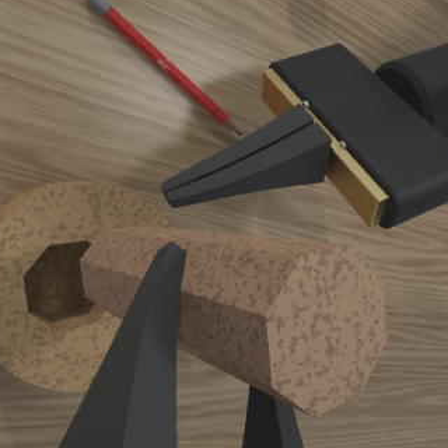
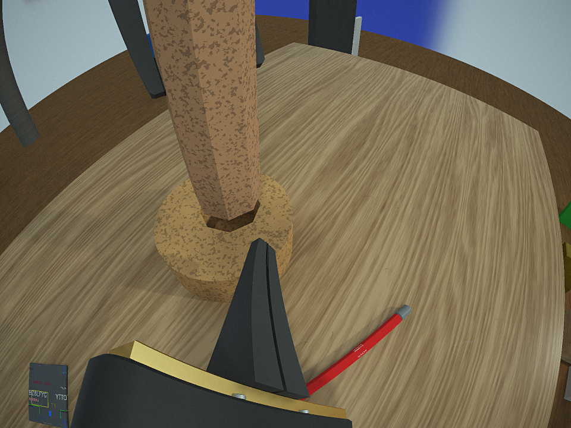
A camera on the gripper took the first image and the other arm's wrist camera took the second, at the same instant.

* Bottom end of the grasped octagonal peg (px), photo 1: x=124, y=270
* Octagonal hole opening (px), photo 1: x=73, y=285
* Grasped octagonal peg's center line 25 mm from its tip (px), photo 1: x=148, y=276
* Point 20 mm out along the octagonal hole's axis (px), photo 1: x=84, y=294
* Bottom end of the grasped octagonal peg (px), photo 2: x=228, y=192
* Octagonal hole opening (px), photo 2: x=229, y=206
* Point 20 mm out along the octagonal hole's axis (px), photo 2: x=225, y=187
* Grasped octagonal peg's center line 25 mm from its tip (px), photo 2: x=222, y=162
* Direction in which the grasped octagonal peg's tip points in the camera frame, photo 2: [-0.03, 0.56, 0.83]
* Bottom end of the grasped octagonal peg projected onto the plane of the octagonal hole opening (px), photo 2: x=236, y=226
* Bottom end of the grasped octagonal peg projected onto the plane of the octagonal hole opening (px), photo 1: x=102, y=258
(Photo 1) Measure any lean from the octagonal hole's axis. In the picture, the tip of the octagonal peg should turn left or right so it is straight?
right
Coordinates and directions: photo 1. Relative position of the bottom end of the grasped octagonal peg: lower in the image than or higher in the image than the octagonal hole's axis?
Higher
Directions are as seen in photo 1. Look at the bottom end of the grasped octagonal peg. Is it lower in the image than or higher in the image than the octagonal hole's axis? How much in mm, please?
12.0 mm higher
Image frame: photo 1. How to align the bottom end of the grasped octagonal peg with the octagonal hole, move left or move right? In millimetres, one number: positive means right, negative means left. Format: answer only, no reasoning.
-14.2
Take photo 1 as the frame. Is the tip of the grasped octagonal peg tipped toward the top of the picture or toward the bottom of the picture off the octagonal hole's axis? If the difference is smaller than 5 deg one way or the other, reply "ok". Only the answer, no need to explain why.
ok
